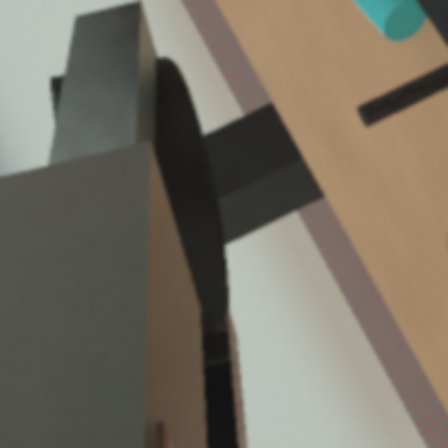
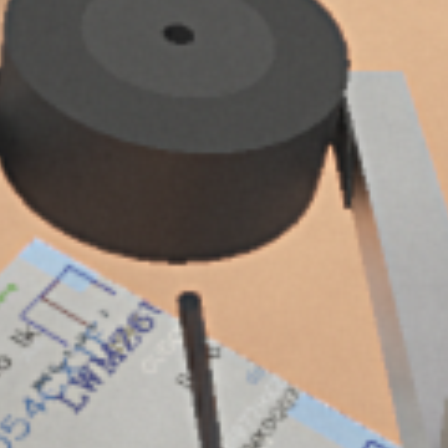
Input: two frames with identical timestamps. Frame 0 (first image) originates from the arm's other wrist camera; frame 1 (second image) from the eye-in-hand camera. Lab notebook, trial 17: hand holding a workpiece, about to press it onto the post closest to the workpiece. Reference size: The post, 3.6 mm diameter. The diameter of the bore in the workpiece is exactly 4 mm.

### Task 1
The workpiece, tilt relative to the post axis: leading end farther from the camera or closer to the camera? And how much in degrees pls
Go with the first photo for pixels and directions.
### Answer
3° farther
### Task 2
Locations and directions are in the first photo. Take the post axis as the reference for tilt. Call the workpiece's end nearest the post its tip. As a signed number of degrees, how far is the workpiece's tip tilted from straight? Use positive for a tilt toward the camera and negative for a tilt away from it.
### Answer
-3°
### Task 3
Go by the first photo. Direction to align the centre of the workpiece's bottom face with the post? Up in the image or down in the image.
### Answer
down
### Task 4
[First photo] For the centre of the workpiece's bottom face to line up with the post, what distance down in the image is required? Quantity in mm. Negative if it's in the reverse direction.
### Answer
1
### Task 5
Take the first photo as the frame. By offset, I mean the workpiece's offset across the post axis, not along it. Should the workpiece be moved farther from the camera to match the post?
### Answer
No
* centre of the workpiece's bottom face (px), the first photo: (195, 192)
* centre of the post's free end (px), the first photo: (362, 116)
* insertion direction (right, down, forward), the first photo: [0.90, -0.43, 0.11]
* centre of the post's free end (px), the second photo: (188, 300)
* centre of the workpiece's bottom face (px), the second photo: (158, 146)
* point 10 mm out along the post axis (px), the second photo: (182, 256)
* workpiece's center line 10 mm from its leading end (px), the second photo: (168, 88)
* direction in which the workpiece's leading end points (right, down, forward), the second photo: [-0.15, 0.79, 0.60]
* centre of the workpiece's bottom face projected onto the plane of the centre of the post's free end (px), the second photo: (178, 278)
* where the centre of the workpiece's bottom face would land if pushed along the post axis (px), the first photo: (354, 115)
